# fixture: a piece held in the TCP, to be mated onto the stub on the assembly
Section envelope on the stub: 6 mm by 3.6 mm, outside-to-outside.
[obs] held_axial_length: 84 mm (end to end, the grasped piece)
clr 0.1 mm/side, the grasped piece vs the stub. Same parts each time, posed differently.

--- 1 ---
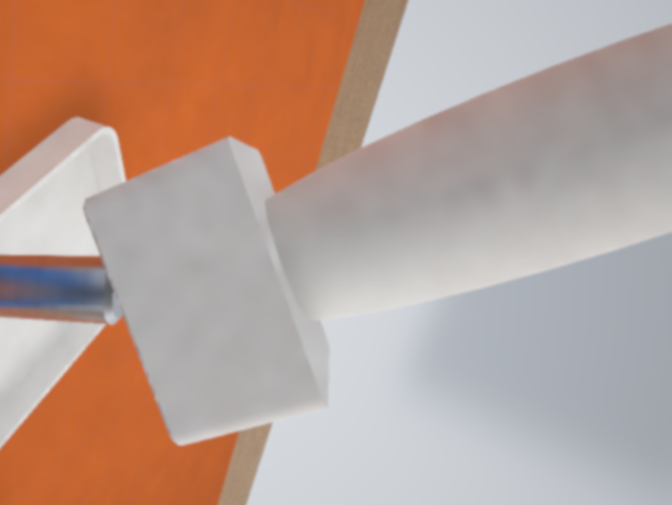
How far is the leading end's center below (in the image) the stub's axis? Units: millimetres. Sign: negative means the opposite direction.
1.0
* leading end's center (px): [160, 304]
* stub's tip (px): [119, 290]

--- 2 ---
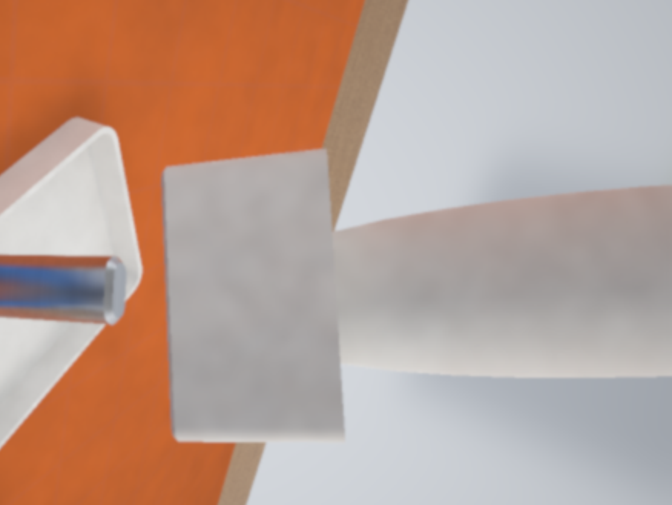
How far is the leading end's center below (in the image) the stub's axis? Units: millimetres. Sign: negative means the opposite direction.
1.0
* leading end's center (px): [191, 305]
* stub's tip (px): [119, 290]

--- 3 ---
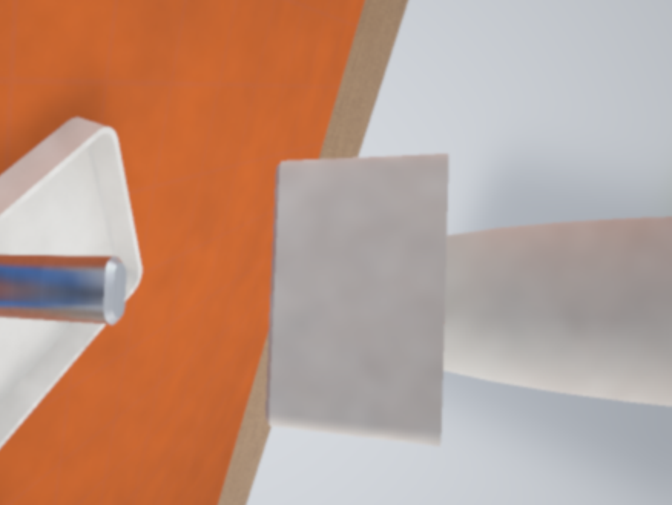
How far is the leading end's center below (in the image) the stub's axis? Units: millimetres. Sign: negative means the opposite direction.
0.0
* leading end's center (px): [288, 296]
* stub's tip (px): [119, 290]

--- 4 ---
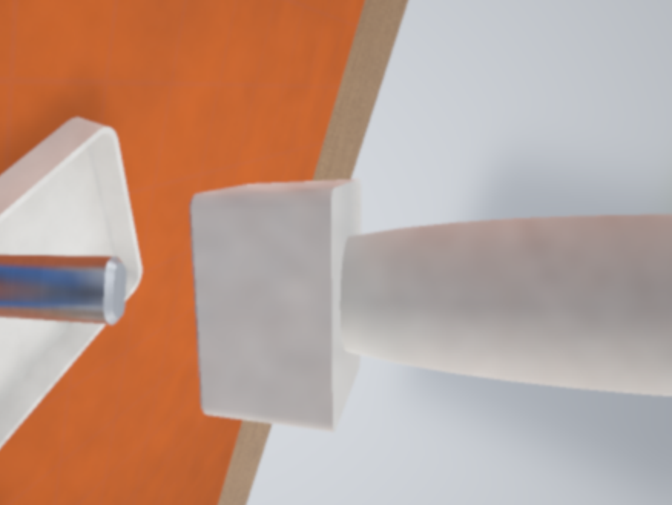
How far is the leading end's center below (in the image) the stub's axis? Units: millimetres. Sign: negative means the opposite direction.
-0.4
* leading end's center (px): [227, 289]
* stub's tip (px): [119, 290]

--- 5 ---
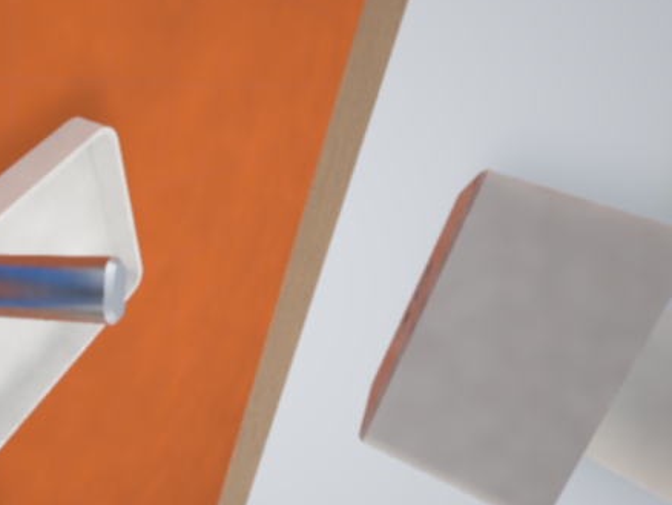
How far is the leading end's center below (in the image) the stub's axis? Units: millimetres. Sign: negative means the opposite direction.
0.0
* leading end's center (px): [414, 300]
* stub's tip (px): [119, 290]

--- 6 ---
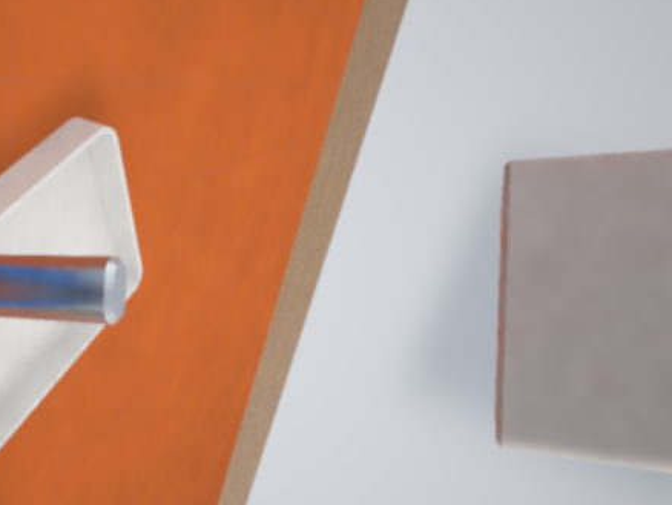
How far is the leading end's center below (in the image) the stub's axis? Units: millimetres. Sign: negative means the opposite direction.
0.1
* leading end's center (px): [499, 305]
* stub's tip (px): [119, 290]

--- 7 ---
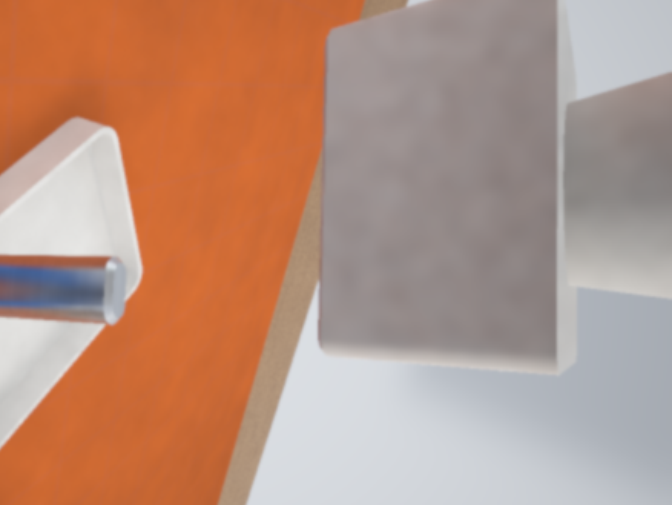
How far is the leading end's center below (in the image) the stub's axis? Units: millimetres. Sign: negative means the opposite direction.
-6.0
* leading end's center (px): [369, 211]
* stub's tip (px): [119, 290]

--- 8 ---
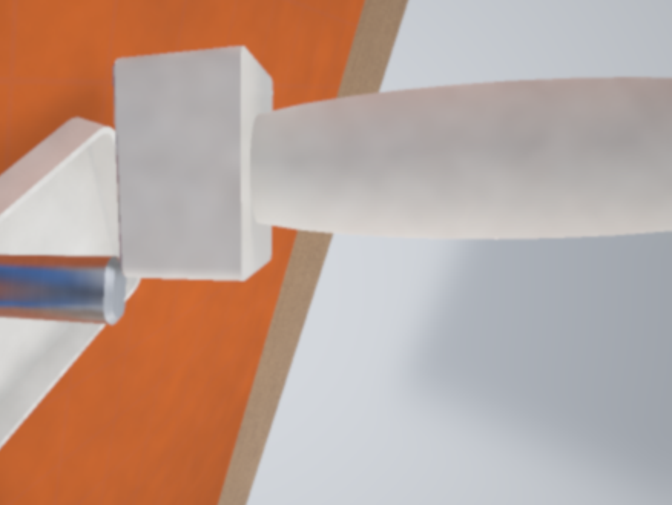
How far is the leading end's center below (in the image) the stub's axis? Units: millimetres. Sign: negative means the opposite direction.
-10.5
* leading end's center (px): [148, 173]
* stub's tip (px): [119, 290]
